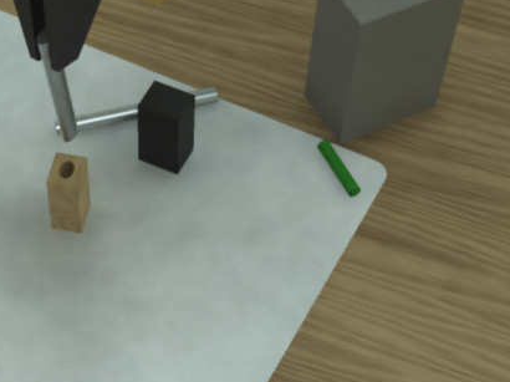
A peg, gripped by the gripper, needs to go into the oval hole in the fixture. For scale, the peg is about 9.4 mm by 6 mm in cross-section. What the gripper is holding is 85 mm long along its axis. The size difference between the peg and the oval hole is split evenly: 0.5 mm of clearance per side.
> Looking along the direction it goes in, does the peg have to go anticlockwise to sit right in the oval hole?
Yes
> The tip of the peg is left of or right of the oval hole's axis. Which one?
right
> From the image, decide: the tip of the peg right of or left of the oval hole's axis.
right
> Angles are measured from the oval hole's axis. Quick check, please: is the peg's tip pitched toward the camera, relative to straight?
No
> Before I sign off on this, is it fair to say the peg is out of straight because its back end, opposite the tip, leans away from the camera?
No
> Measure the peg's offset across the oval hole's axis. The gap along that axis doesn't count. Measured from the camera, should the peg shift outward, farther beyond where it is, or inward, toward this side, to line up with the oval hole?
Inward
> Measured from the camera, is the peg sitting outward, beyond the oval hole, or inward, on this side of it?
Outward
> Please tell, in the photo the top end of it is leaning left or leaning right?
left
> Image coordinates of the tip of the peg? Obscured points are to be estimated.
(70, 134)
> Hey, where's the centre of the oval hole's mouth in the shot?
(66, 169)
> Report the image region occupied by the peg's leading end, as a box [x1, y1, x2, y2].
[62, 125, 78, 142]
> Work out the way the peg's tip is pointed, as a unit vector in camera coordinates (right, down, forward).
[0.08, 0.31, 0.95]
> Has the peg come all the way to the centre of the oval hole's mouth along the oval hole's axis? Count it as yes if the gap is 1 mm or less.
no
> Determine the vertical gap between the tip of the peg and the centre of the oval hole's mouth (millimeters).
12.2 mm
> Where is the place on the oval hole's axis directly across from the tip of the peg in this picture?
(65, 152)
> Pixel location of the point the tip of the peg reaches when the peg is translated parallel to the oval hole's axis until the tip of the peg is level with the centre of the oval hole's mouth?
(71, 151)
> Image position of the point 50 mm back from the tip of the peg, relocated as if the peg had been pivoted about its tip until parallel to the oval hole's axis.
(63, 57)
